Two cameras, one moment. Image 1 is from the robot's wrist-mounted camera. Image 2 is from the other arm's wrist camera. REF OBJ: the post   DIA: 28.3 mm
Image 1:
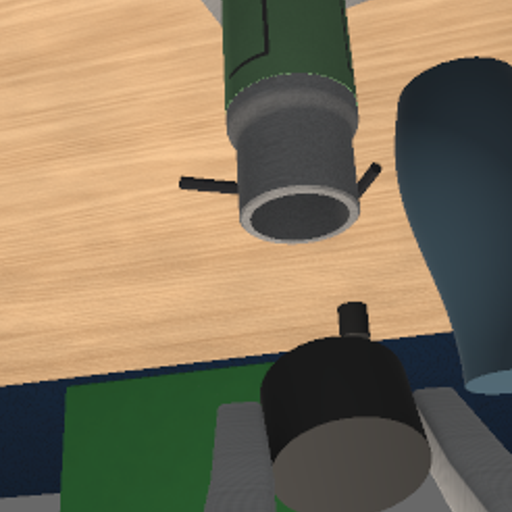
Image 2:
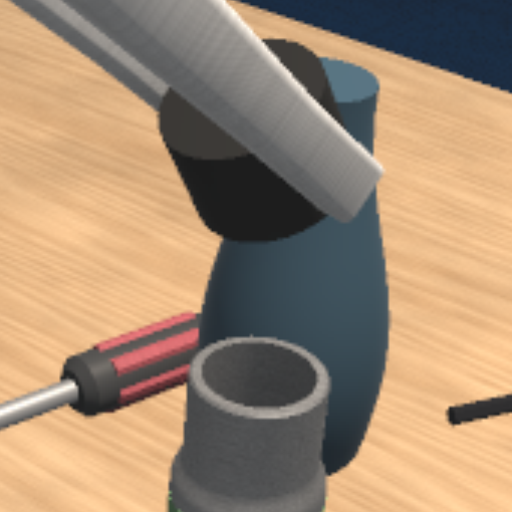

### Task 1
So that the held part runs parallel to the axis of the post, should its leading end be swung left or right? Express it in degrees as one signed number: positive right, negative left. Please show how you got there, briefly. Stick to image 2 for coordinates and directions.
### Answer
Leading end at (275, 181)
10 mm back along its center line: (260, 144)
If it were straight, that would be at (280, 134)
The difference has a component of 19.4 px left
At about 5.4 px/mm, that's 19.4 / 5.4 = 3.6 mm
Its back end leans asin(3.6 / 10) = 21° that way, so its leading end points right
=> -21
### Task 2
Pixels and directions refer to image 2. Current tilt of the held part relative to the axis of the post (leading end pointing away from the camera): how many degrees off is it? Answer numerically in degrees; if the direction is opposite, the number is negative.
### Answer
18
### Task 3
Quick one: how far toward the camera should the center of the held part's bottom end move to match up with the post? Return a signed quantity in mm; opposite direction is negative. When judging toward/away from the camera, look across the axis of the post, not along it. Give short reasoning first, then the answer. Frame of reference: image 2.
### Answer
Image 2: leading end at (275, 181), post at (259, 373)
Image 1: leading end at (332, 388), post at (299, 218)
Let g be the gap along the axis, d the offset away from image 2's camera, and s the offset to the right in image 2
s ≈ -0.7 mm
In image 2 it looks 36.3 mm out along the axis: 0.83 g + 0.56 d = 36.3
In image 1 it looks 4.1 mm across the axis (right is positive): 0.65 d - 0.76 s = 4.1
Solving: g = 40.0 mm, d = 5.5 mm
=> 5.5
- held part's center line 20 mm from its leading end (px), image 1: (349, 463)
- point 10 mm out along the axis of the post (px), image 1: (302, 257)
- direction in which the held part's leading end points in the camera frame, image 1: [-0.07, -0.62, 0.78]
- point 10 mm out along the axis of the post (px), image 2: (263, 331)
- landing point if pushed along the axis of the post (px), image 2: (257, 358)
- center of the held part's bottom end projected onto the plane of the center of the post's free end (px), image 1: (317, 224)
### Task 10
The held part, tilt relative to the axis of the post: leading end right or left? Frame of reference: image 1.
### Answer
left
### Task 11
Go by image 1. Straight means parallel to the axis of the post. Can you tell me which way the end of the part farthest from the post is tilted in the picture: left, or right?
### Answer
Right
